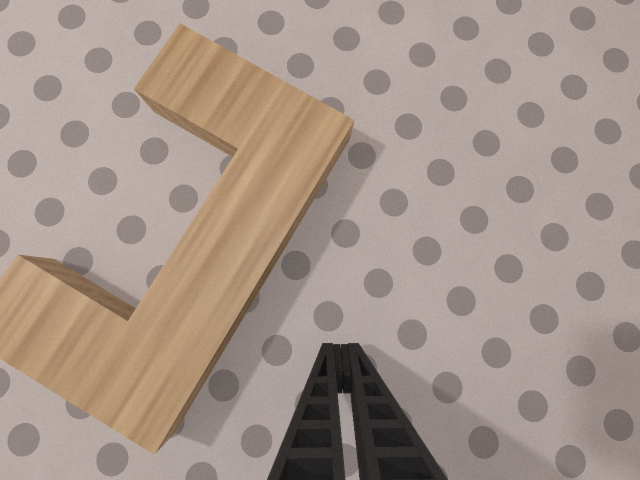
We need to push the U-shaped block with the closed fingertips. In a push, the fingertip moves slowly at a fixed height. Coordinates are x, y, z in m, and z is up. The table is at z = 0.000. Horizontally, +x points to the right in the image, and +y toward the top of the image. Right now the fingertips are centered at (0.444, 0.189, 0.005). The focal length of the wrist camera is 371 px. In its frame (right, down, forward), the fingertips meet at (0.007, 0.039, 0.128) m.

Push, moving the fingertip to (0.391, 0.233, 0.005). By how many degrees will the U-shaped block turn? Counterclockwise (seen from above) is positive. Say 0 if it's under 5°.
0

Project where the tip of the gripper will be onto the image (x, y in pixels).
(190, 228)

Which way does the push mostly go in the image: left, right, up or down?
left

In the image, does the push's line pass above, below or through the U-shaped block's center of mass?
Through it

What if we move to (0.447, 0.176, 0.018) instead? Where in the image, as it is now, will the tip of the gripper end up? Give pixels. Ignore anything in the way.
(352, 402)

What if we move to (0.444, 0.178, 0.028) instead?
(346, 409)
